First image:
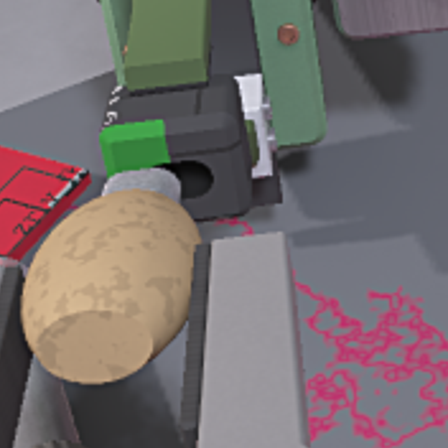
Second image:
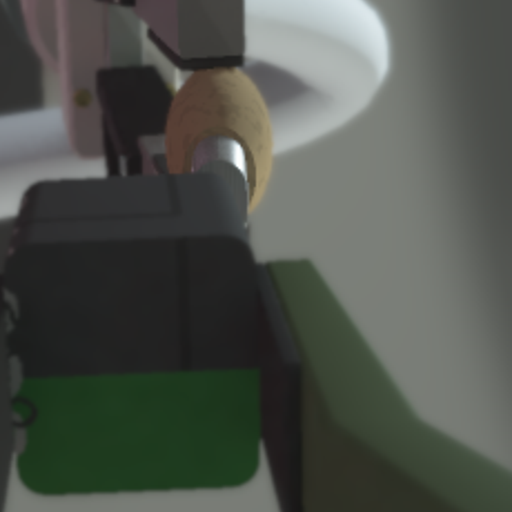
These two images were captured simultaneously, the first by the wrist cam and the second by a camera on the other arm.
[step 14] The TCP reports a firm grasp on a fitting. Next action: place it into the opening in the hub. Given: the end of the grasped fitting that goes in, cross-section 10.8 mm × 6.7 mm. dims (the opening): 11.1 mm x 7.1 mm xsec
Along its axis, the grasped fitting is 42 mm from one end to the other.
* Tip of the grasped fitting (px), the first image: (143, 190)
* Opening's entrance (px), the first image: (178, 180)
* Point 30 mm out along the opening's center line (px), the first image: (166, 289)
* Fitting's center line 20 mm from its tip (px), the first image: (122, 256)
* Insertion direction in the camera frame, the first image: [-0.13, -0.46, 0.88]
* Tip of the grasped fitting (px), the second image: (219, 201)
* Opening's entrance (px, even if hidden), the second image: (124, 274)
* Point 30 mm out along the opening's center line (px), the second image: (121, 168)
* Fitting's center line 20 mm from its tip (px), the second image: (219, 152)
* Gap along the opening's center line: 22 mm
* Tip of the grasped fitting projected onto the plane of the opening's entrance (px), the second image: (245, 286)
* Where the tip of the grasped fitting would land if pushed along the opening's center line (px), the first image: (154, 118)
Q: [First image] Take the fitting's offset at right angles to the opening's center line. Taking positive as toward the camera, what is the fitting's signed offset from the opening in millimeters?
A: +11 mm
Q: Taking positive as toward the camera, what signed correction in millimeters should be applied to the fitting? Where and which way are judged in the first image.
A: -11 mm
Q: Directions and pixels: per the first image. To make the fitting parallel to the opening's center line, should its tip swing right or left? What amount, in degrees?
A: 3.4 degrees left
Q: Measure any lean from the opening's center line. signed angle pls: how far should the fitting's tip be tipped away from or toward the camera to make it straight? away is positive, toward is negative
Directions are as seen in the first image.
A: -5.6°
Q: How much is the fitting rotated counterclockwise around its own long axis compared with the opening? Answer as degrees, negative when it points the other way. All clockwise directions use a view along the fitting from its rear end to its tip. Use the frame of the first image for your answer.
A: 0.0
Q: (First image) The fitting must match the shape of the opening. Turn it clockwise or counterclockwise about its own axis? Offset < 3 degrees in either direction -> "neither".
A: neither
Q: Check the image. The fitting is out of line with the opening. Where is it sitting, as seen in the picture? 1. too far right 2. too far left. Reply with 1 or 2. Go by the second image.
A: 1
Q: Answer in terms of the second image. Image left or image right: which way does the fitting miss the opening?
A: Image right
